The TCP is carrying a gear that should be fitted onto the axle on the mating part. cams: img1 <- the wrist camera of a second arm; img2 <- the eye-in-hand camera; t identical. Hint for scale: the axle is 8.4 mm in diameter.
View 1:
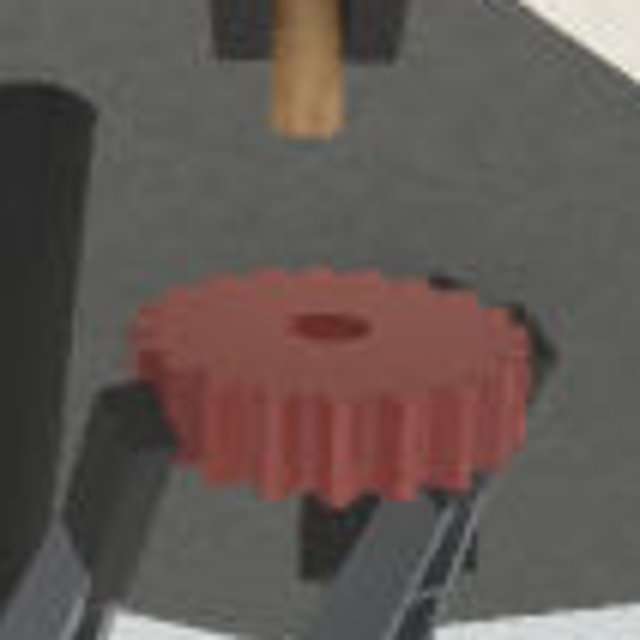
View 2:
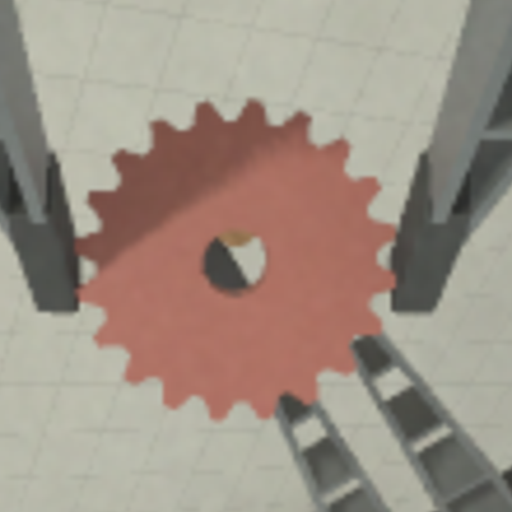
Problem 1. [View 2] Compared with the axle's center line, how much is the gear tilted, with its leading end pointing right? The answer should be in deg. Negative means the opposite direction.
-1
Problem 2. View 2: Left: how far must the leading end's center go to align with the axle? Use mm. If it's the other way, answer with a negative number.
-0.8
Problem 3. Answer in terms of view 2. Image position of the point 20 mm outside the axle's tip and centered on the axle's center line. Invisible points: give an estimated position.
(238, 227)
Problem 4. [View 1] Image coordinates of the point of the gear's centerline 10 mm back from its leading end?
(326, 402)
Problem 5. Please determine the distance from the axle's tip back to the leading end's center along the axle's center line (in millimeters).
24.3
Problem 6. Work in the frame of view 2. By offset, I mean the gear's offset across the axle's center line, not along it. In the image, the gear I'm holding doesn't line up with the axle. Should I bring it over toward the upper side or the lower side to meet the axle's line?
upper
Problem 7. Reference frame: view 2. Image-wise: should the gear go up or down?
Up
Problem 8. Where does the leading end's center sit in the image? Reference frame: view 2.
(233, 258)
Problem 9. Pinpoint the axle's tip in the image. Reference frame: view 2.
(236, 223)
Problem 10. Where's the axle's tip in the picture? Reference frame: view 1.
(305, 128)
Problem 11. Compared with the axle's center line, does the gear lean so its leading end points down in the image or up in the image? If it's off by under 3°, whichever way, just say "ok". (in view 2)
ok
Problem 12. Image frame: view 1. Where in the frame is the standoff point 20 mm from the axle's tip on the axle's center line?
(302, 283)
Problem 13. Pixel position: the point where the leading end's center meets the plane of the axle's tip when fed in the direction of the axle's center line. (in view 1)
(332, 135)
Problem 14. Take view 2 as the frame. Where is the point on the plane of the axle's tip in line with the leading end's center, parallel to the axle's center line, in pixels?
(232, 250)
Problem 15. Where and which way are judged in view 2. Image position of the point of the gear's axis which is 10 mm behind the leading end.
(235, 262)
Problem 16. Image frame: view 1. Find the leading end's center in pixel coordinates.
(329, 326)
